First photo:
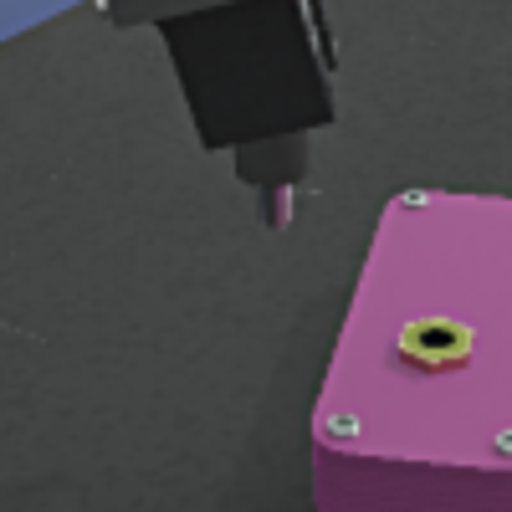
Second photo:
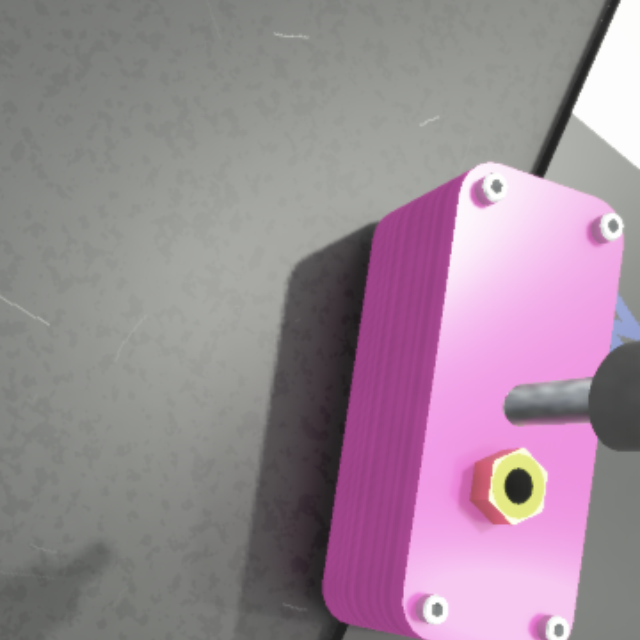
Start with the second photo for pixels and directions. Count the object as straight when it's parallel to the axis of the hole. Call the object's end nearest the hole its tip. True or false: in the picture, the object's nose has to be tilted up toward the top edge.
False

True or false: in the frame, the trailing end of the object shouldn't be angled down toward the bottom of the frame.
True

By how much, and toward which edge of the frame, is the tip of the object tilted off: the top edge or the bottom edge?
6° toward the top edge

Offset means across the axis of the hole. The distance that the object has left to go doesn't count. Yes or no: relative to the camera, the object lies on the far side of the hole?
No

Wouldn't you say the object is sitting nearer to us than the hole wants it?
Yes

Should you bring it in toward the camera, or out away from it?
Out away from it

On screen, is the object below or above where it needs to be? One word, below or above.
above
